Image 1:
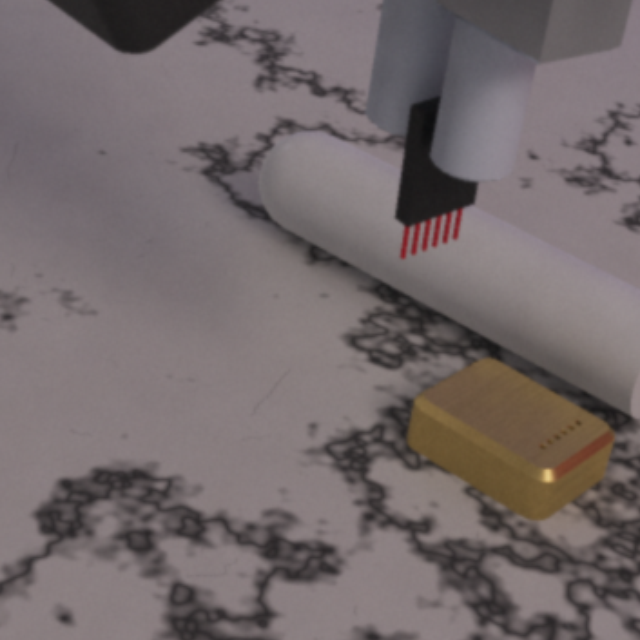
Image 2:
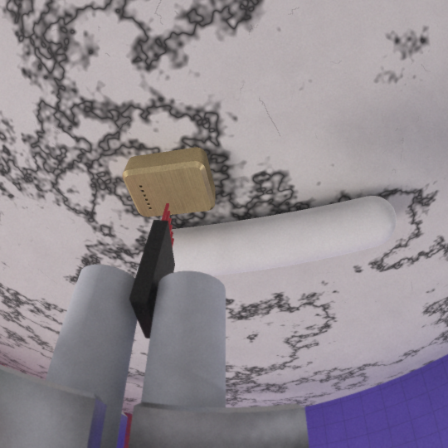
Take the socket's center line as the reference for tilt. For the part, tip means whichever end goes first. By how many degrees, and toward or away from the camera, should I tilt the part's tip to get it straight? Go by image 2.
3 degrees, toward the camera.
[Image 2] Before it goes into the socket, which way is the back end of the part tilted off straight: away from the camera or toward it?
The back end is tilted 3° toward the camera.
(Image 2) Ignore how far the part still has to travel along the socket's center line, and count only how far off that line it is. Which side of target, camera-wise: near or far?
Near.
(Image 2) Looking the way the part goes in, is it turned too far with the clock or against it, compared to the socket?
With it
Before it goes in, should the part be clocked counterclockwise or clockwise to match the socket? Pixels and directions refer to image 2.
counterclockwise
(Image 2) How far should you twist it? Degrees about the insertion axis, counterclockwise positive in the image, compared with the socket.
+10
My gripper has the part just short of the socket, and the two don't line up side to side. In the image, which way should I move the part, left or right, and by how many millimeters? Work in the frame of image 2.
Left, 9.9 mm
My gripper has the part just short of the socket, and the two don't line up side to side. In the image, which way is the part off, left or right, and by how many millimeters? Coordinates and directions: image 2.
Right, 9.9 mm
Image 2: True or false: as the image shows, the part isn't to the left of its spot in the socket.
True
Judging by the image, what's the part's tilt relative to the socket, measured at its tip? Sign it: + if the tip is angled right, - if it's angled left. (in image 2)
3°
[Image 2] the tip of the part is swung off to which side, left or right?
right
